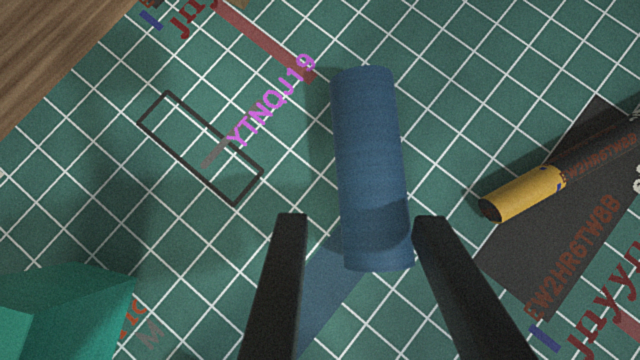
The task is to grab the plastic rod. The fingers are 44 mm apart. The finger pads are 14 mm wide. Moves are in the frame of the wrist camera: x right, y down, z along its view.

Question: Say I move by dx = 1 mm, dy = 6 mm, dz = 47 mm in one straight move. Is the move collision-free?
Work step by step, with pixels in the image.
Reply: Path of the gripper's tip: [359, 224] to [349, 221]
Height above the table: 40 mm to -7 mm
After 7 mm, a finger hits the plastic rod at [405, 238].
Answer: No
